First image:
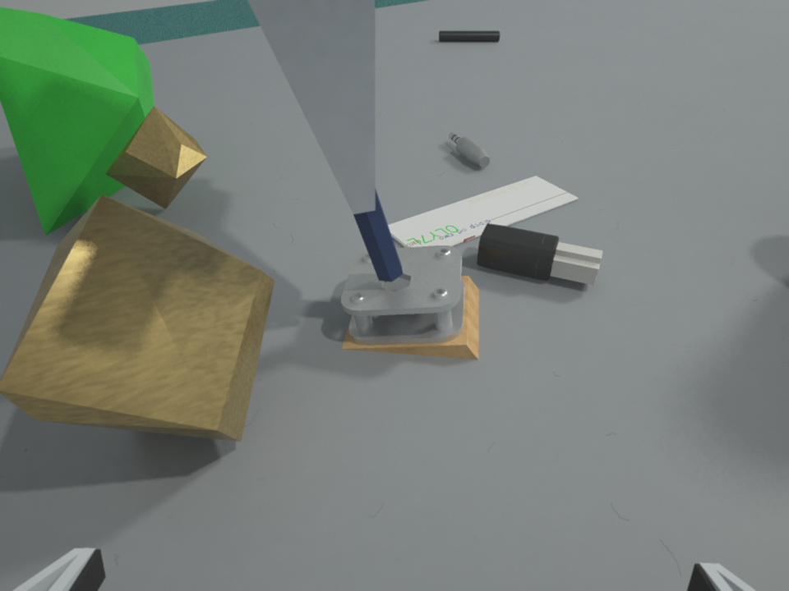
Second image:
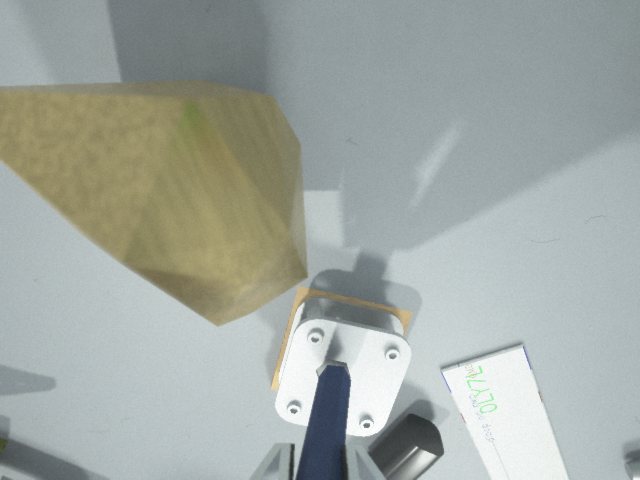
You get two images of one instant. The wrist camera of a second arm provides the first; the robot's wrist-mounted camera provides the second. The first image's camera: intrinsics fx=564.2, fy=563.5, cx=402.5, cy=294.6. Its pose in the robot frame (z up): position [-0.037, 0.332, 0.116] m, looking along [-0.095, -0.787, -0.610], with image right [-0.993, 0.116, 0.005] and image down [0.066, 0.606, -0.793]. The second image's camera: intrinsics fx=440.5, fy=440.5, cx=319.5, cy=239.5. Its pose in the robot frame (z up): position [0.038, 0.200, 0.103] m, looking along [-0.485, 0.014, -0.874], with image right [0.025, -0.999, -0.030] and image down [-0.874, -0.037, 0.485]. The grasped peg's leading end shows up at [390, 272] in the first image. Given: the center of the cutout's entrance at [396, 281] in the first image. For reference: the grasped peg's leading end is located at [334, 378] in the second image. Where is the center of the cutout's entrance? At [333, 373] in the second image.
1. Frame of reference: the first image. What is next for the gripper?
Tilt the grasped peg's tail end 7° to the right and 8° further from the camera, pivoting on its leading end. Twist it 12° clockwise, as seen from its tail end. Move the grasped peg 1 mm to the right. Then guide it straight in.
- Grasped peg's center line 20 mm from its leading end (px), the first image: [371, 220]
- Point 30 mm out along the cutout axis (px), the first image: [379, 191]
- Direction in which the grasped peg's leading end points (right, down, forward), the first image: [0.24, 0.68, 0.69]
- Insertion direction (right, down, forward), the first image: [0.14, 0.79, 0.59]
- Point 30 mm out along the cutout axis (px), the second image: [338, 465]
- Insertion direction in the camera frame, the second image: [-0.01, -0.35, 0.94]
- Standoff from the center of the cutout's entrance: 4 mm
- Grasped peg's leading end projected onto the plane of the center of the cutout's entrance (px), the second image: [334, 370]
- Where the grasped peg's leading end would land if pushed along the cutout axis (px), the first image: [391, 281]
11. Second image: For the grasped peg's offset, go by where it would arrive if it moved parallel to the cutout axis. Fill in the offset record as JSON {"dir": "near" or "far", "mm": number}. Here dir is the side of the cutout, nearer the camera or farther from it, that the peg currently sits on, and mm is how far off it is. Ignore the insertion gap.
{"dir": "near", "mm": 1}
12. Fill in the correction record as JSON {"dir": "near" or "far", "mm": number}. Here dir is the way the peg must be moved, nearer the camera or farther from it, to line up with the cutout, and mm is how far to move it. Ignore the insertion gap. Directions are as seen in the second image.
{"dir": "far", "mm": 1}
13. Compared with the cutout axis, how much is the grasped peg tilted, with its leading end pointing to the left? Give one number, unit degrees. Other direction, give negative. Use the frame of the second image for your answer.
-7
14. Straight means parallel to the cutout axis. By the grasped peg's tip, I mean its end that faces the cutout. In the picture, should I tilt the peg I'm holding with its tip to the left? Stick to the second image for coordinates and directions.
Yes
